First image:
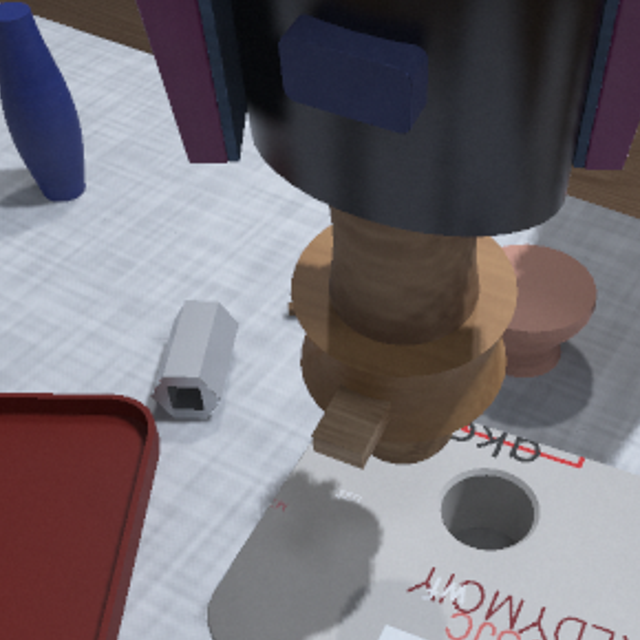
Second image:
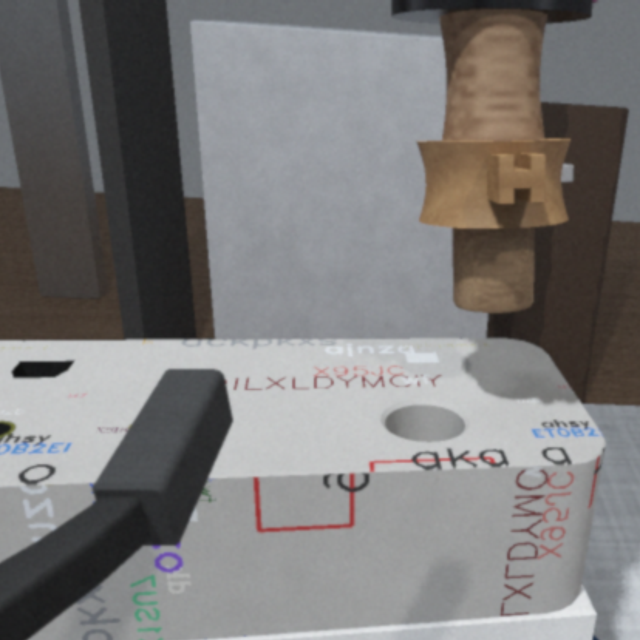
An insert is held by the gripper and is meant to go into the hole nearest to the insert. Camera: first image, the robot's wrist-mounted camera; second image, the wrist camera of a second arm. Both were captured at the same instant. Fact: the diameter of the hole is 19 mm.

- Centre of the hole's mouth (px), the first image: (487, 508)
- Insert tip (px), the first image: (402, 422)
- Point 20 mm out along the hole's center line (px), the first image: (495, 444)
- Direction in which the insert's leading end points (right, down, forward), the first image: [-0.02, 0.53, 0.85]
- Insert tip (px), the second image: (493, 304)
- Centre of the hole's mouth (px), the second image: (425, 419)
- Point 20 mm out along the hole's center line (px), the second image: (429, 341)
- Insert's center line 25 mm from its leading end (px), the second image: (493, 194)
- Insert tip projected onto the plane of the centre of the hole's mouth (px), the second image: (484, 403)
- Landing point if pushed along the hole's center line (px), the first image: (402, 510)

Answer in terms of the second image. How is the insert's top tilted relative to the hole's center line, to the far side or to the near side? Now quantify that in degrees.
6.7° to the far side

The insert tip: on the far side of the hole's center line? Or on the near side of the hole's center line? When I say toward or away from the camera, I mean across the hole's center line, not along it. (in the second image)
Far side

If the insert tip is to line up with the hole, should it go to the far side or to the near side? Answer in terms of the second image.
Near side

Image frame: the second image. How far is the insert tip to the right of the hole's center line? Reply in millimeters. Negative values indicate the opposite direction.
+13.9

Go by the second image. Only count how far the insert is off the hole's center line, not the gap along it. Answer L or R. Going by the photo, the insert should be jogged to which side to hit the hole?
L

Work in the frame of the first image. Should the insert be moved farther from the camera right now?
Yes

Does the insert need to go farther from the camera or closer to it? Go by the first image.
Farther from the camera, by 1.7 mm.

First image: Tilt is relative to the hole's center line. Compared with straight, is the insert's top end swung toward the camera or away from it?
The top end is swung toward the camera.

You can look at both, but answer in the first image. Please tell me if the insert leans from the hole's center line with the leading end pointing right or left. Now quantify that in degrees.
0.8° left
